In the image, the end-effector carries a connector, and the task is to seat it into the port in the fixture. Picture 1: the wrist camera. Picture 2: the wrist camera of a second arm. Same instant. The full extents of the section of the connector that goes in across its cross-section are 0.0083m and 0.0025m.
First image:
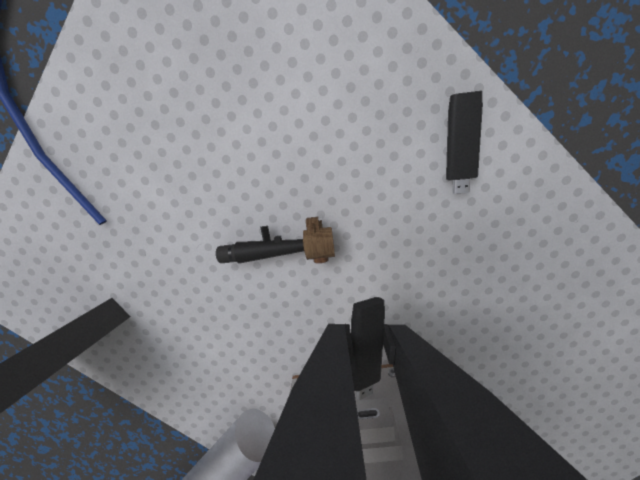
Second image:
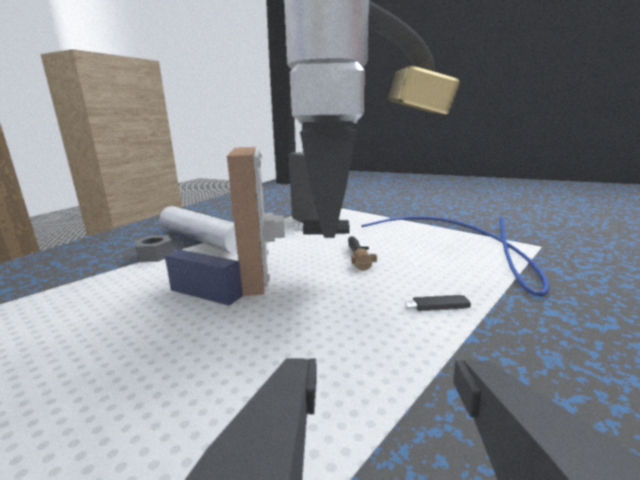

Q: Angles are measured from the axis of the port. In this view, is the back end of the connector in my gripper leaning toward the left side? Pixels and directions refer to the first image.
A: No
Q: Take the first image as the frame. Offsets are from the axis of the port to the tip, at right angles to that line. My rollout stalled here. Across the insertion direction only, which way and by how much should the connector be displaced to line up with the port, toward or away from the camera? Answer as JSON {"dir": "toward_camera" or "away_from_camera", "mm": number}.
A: {"dir": "toward_camera", "mm": 1.5}
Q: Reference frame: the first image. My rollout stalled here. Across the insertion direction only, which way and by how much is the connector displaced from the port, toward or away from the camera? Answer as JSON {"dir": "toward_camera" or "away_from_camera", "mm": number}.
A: {"dir": "away_from_camera", "mm": 1.5}
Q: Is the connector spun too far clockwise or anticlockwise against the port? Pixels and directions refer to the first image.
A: anticlockwise
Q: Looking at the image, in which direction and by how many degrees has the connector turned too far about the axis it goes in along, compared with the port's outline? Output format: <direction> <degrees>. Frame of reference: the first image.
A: counterclockwise 29
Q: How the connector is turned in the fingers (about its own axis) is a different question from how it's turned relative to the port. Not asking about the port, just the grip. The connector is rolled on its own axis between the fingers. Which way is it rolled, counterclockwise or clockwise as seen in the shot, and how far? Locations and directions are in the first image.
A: Counterclockwise, 29°
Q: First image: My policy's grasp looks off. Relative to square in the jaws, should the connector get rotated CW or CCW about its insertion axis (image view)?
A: CW
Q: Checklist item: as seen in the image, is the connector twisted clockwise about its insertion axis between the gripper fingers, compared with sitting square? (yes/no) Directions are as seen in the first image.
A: No
